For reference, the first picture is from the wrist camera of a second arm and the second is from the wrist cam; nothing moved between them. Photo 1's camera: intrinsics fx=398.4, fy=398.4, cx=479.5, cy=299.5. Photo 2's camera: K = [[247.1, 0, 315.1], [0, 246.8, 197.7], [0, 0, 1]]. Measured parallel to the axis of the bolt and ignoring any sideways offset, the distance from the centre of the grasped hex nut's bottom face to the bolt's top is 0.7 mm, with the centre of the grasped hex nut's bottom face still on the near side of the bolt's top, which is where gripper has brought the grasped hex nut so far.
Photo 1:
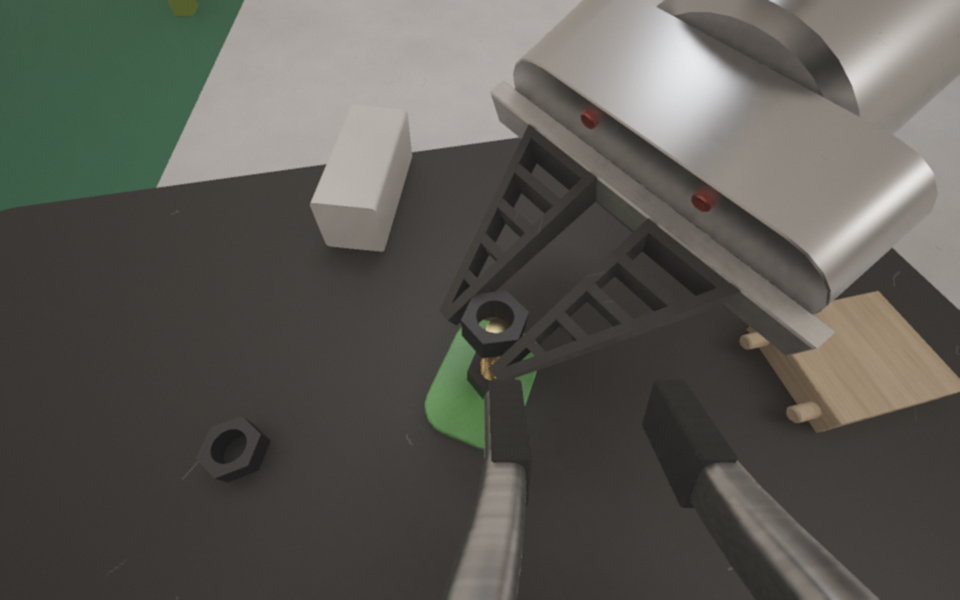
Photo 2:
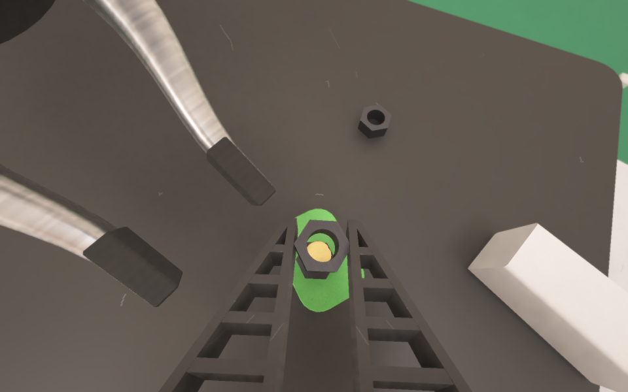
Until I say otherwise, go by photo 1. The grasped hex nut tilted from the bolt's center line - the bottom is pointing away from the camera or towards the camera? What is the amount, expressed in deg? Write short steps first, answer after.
Bottom at (493, 332)
10 mm back along its center line: (495, 312)
If it were straight, that would be at (496, 314)
The difference has a component of 1.6 px away from the camera
At about 3.22 px/mm, that's 1.6 / 3.22 = 0.5 mm
Its top leans asin(0.5 / 10) = 3° that way, so its bottom points towards the camera
Answer: towards, 3°
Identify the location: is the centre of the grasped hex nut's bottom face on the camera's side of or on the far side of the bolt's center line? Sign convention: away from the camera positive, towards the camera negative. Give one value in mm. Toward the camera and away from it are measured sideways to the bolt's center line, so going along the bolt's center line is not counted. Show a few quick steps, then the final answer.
Bottom at (493, 332), bolt at (501, 331)
Gap along the axis ≈ 0.7 mm
Pushed straight on, it lands at (493, 333)
Its miss has a component of 3.6 px towards the camera
Scale that way ≈ 3.05 px/mm
Offset = 3.6 / 3.05 = 1.2 mm
Answer: -1.2
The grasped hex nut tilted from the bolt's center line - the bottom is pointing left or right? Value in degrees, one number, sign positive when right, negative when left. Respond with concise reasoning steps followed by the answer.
Bottom at (493, 332)
10 mm back along its center line: (495, 312)
If it were straight, that would be at (496, 314)
The difference has a component of 1.7 px left
At about 3.77 px/mm, that's 1.7 / 3.77 = 0.5 mm
Its top leans asin(0.5 / 10) = 3° that way, so its bottom points right
Answer: 3
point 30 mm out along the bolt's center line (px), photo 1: (514, 268)
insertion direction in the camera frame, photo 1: [-0.05, 0.54, 0.84]
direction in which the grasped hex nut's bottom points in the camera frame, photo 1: [-0.02, 0.59, 0.81]
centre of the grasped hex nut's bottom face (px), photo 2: (320, 248)
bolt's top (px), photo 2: (317, 254)
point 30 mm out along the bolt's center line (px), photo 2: (320, 242)
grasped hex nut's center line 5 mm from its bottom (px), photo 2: (321, 246)
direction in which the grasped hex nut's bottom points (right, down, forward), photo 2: [-0.08, 0.30, 0.95]
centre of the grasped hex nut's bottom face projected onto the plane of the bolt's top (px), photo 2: (320, 248)
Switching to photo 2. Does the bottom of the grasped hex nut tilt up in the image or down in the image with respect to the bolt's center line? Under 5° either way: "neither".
neither
